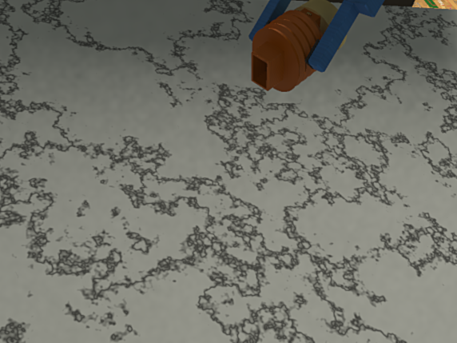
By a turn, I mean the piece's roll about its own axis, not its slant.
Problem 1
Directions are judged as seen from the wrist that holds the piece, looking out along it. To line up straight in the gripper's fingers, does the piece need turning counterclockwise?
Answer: no
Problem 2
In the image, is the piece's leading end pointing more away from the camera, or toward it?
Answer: toward
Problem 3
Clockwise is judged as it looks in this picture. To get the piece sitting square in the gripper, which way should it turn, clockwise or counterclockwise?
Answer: counterclockwise
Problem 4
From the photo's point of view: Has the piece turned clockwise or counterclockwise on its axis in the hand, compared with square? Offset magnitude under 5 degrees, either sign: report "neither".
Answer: clockwise
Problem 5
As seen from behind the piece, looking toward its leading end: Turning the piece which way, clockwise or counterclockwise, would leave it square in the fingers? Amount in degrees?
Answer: 9 degrees clockwise
